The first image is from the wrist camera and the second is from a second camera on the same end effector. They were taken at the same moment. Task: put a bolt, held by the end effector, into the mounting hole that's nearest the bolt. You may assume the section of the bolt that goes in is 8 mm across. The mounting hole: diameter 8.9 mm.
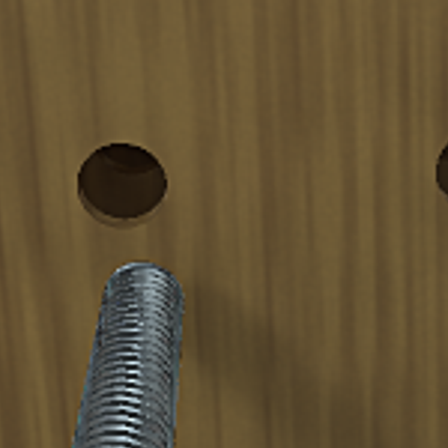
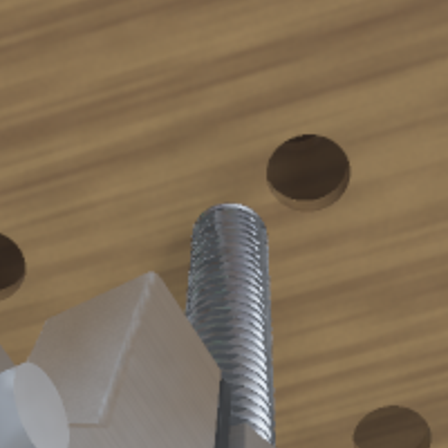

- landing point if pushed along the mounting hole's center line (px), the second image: (228, 212)
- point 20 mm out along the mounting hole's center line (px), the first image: (106, 266)
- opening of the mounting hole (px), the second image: (308, 173)
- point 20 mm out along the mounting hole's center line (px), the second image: (329, 264)
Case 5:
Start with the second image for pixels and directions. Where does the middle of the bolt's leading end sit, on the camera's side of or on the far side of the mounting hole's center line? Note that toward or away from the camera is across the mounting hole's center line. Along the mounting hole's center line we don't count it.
far side
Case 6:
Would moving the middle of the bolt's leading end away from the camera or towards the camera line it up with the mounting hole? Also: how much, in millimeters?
towards, 3 mm
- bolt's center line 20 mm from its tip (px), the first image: (128, 407)
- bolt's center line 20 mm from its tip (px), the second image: (227, 339)
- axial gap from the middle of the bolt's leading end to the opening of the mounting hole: 5 mm
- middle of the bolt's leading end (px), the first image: (143, 296)
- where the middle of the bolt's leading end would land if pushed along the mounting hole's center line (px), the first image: (146, 274)
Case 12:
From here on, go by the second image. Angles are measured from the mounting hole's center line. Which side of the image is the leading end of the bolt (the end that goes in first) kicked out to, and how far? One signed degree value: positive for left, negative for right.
-3°
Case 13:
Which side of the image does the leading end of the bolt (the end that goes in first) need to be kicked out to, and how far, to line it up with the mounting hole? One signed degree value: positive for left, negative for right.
3°
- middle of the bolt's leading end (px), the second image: (230, 235)
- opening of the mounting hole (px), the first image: (121, 186)
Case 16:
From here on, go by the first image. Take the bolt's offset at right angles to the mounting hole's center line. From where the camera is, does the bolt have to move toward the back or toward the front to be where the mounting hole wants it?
front
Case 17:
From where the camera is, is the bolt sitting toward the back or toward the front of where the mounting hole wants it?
back
